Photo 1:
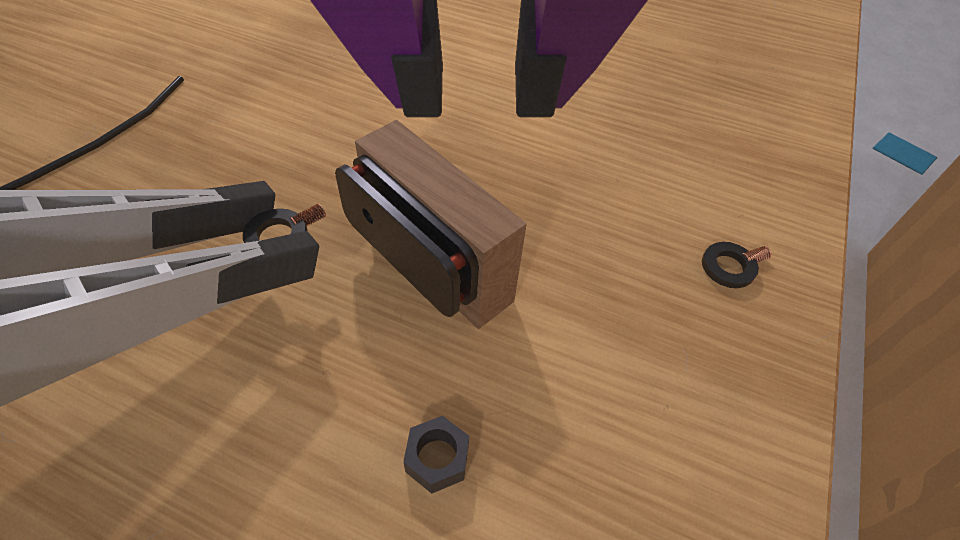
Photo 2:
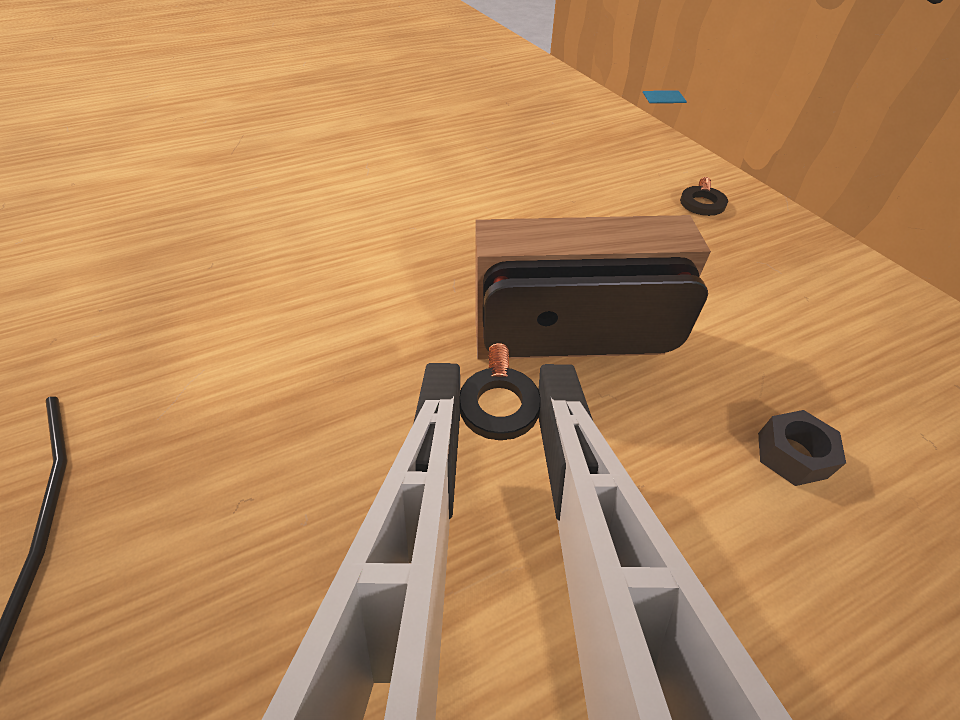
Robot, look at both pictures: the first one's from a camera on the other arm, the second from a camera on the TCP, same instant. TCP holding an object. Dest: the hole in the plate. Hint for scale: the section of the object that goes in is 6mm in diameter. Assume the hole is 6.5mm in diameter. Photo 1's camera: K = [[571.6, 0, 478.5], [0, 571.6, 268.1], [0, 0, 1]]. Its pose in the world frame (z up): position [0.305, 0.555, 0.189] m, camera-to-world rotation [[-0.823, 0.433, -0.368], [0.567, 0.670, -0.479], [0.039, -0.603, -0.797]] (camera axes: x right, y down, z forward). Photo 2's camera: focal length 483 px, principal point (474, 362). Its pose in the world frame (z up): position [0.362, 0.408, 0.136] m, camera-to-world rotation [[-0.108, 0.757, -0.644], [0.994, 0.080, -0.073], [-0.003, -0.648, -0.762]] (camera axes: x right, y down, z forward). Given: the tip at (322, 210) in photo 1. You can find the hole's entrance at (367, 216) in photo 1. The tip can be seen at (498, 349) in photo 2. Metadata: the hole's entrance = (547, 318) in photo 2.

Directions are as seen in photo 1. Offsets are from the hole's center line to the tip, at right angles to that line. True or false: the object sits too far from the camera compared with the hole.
True
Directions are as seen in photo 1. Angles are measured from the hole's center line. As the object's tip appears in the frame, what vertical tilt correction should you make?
Tip tilted up
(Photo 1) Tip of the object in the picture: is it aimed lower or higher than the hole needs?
lower
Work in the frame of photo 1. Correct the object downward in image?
Yes
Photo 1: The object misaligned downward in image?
No
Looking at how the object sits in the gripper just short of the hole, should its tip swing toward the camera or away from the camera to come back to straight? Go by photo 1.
Its tip should swing 2° away from the camera.
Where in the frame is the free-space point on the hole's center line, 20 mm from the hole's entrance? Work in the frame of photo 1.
(321, 243)
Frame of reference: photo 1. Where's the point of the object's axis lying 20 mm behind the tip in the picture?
(273, 235)
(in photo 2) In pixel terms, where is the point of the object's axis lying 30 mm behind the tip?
(500, 436)
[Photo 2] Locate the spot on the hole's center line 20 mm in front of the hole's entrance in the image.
(556, 368)
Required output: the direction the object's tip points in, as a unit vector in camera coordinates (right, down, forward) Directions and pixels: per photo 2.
[0.02, -0.76, 0.65]
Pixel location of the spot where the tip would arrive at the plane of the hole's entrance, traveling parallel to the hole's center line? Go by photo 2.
(496, 326)
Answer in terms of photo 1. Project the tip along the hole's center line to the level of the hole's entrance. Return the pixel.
(344, 197)
